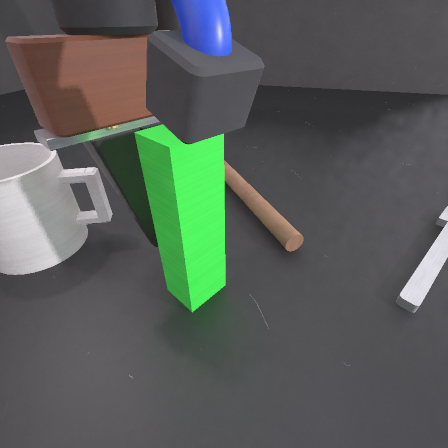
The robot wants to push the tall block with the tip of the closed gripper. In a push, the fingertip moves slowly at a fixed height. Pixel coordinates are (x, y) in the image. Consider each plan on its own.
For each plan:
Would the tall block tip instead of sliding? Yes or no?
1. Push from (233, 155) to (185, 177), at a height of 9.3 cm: Yes
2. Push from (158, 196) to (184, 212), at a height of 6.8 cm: Yes
